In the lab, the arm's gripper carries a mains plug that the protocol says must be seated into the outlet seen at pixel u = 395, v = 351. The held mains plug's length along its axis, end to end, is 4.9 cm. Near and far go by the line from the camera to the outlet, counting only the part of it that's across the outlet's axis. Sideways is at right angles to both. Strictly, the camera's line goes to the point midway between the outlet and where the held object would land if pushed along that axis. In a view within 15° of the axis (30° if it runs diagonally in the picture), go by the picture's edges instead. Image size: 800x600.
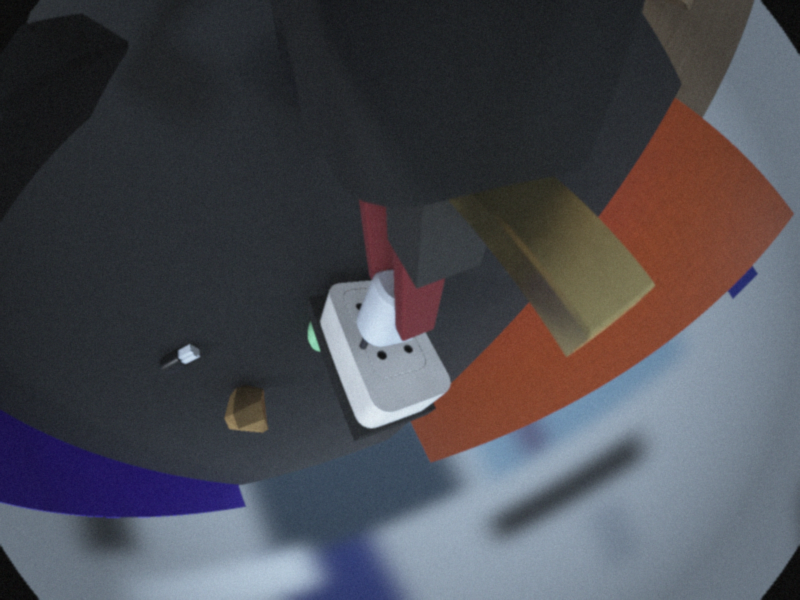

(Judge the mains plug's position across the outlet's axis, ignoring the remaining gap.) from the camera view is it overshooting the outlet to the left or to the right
to the left

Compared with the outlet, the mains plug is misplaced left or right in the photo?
Left

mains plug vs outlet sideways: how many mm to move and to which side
11.5 mm, right

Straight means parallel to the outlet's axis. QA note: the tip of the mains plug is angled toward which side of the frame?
Right

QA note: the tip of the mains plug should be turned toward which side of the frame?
Left

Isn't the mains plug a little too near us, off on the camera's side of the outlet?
Yes

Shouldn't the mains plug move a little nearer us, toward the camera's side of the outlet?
No
